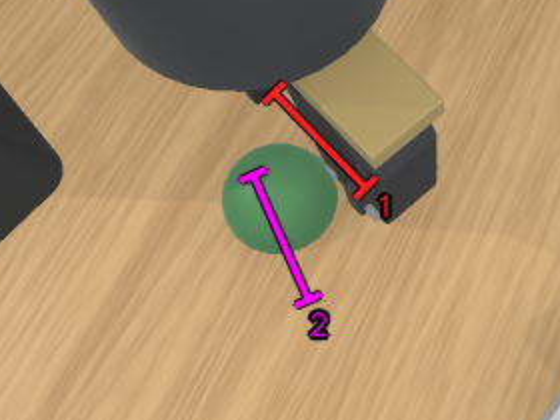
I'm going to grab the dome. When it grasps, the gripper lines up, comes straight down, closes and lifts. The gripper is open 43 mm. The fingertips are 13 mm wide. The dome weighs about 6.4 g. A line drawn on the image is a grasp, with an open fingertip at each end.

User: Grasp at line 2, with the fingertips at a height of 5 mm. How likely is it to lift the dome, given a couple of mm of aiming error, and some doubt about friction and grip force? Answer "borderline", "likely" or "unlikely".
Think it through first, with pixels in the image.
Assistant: Open fingertips: (253, 175) and (308, 299)
Way in: a finger hits the dome at (257, 156).
Answer: unlikely
